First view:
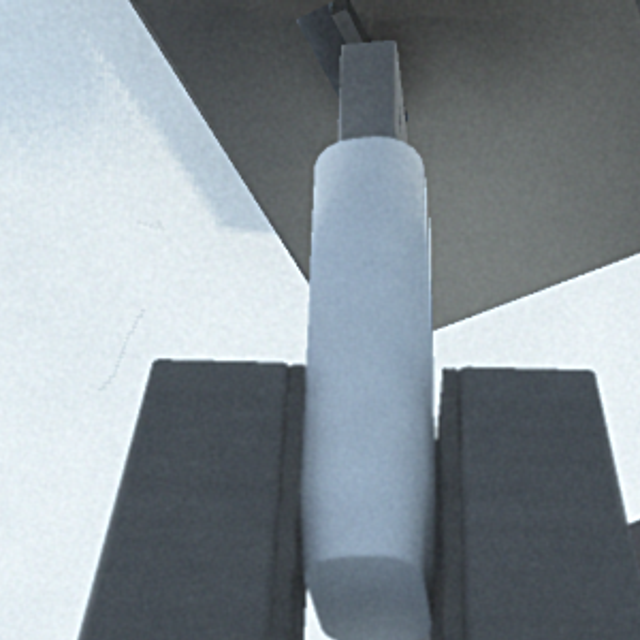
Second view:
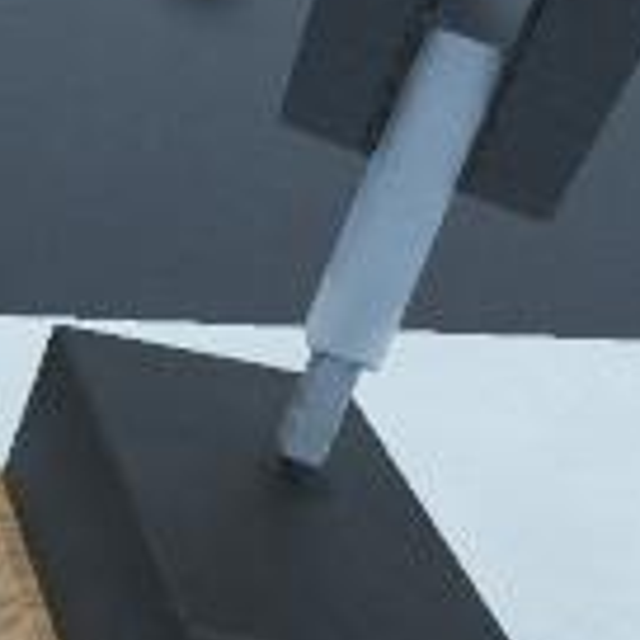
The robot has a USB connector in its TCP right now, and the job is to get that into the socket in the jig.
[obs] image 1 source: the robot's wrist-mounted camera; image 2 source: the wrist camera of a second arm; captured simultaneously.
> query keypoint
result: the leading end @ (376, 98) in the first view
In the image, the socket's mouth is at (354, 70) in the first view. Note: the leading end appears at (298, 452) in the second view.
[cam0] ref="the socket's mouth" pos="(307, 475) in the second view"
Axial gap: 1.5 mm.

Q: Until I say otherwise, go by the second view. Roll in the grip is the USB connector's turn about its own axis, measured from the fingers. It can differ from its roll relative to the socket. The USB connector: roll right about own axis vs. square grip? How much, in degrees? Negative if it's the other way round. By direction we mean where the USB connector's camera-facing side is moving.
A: 7
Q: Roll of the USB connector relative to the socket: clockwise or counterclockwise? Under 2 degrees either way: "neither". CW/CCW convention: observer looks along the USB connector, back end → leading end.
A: Clockwise
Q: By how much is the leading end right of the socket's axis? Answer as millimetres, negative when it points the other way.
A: -2
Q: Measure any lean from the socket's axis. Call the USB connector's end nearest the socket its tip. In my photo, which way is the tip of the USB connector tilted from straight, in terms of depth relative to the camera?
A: Toward the camera
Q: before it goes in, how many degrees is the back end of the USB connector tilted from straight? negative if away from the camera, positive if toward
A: -14°
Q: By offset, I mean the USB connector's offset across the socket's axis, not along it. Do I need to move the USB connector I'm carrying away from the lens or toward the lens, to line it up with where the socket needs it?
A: I need to move it toward the lens.
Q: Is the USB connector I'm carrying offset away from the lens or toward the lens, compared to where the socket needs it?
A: It's offset away from the lens.
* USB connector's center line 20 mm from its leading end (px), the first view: (374, 278)
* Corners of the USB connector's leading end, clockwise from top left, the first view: (340, 42), (395, 37), (409, 149), (358, 153)
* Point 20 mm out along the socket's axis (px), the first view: (347, 199)
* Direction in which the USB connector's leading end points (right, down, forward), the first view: [0.01, -0.86, 0.51]
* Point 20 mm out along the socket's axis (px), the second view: (374, 317)
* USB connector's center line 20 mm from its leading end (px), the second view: (367, 284)
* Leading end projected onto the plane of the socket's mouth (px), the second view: (294, 463)
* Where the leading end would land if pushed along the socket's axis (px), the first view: (376, 90)
